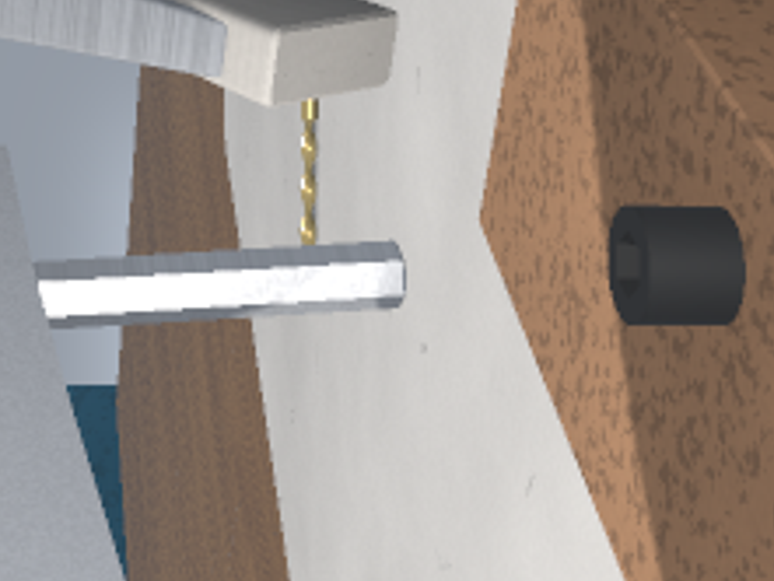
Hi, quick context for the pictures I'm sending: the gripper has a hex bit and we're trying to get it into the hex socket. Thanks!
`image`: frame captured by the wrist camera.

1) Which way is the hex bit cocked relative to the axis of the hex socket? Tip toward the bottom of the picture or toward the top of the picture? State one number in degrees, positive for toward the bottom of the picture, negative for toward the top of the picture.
-4

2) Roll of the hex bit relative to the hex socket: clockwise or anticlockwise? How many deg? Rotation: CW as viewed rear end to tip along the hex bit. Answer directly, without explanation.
0 degrees

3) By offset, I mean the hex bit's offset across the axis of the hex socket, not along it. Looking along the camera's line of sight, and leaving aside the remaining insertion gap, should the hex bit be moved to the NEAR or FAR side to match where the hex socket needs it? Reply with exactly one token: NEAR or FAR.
FAR

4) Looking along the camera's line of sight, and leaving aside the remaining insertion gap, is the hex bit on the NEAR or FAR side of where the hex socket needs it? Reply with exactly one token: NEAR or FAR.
NEAR

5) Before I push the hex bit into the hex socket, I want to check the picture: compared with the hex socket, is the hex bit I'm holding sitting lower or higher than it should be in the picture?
lower

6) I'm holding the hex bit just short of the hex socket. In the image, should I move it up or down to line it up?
up
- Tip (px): (400, 274)
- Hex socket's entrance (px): (628, 265)
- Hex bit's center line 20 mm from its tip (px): (89, 292)
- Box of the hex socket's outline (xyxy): [617, 231, 639, 298]
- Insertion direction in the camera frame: [1.00, 0.01, 0.04]
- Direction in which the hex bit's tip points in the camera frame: [1.00, -0.05, 0.04]
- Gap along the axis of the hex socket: 16 mm
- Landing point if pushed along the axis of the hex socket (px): (648, 275)
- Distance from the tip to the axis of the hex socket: 4 mm
